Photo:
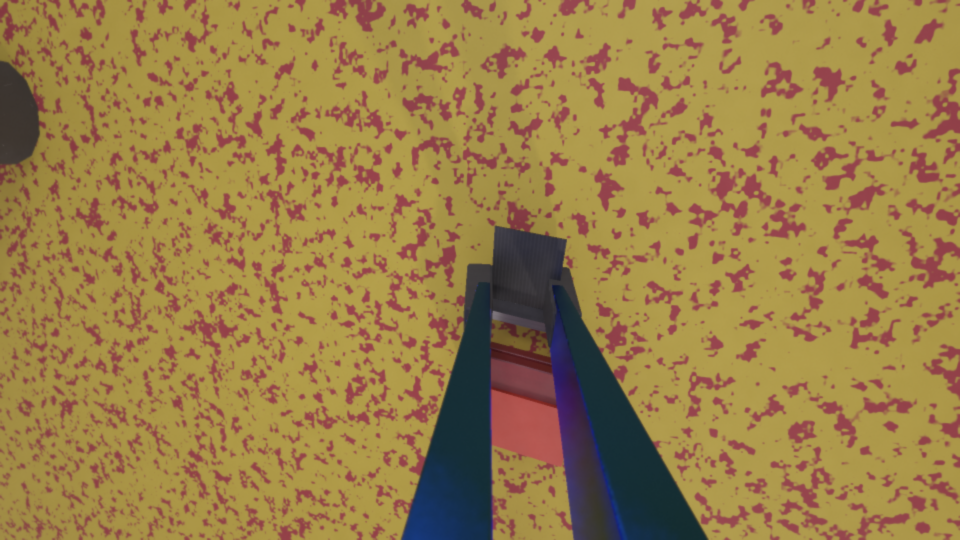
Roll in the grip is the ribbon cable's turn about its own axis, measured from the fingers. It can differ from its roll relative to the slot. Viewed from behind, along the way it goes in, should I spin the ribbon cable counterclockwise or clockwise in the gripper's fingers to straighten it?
counterclockwise

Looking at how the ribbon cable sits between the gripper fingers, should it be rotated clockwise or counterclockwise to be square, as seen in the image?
Counterclockwise

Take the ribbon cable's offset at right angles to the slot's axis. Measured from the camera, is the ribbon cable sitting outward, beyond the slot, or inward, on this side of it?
Outward

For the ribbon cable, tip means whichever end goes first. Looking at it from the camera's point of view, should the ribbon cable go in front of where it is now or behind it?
front

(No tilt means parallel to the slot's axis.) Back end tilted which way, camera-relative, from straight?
Toward the camera.

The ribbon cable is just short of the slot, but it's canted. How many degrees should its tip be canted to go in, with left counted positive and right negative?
+4°

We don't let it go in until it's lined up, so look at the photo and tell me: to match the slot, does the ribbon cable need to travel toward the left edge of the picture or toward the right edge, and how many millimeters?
Toward the right edge, 4.2 mm

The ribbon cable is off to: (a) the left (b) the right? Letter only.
a
